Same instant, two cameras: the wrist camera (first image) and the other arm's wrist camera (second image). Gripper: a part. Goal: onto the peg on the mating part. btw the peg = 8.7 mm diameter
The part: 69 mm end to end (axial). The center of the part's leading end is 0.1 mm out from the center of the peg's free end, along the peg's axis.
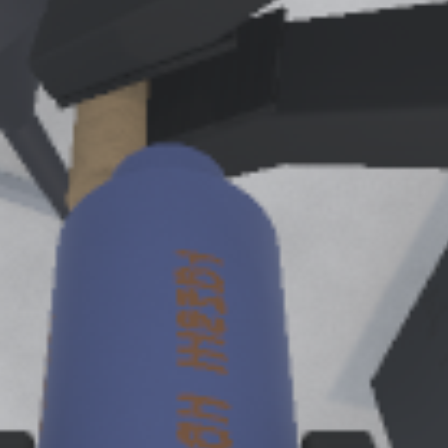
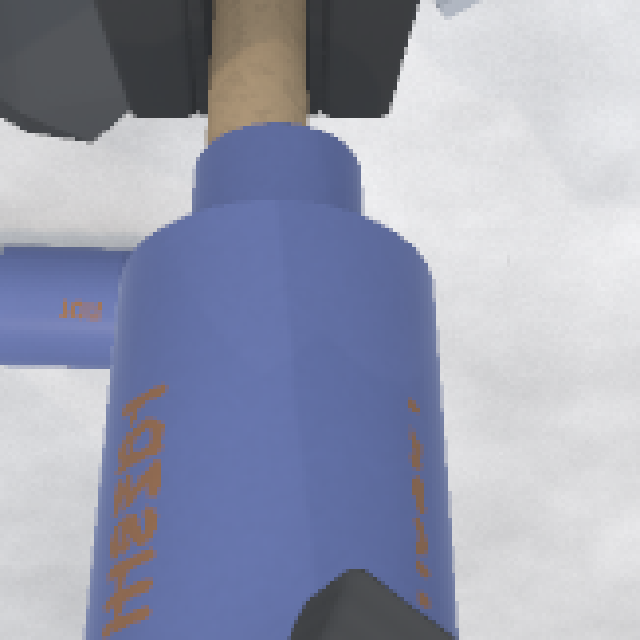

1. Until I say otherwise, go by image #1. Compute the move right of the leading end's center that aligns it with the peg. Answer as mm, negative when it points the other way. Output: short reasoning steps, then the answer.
Leading end at (167, 190), peg at (106, 200)
Gap along the axis ≈ 0.1 mm
Pushed straight on, it lands at (167, 189)
Its miss has a component of 61.3 px right
Scale that way ≈ 9.03 px/mm
Offset = 61.3 / 9.03 = 6.8 mm
Answer: -6.8
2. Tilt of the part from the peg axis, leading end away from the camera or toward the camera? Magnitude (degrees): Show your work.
If it were straight, the part would be seen about 37° from end-on
It's seen about 37° from end-on
Its rear end leans 37 - 37 = 0°
Answer: 0°
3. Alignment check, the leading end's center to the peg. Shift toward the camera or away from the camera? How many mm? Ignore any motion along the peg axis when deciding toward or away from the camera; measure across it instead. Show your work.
Image #1: leading end at (167, 190), peg at (106, 200)
Image #2: leading end at (278, 173), peg at (254, 223)
Let g be the gap along the axis, d the offset away from image #1's camera, and s the offset to the right in image #1
s ≈ 6.8 mm
In image #1 it looks -1.4 mm out along the axis: 0.61 g + 0.79 d - 0.03 s = -1.4
In image #2 it looks 1.7 mm across the axis (right is positive): 0.88 d + 0.47 s = 1.7
Solving: g = 0.2 mm, d = -1.7 mm
Answer: 1.7 mm away
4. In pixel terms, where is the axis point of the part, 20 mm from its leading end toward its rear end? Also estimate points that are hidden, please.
(167, 312)
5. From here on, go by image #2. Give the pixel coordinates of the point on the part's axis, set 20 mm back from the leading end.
(275, 399)
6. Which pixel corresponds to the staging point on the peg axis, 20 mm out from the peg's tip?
(249, 444)
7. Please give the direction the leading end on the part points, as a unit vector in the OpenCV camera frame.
[0.01, -0.73, 0.69]
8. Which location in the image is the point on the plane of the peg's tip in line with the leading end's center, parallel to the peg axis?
(278, 172)
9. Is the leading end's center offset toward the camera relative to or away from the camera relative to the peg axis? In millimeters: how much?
6.8 mm toward
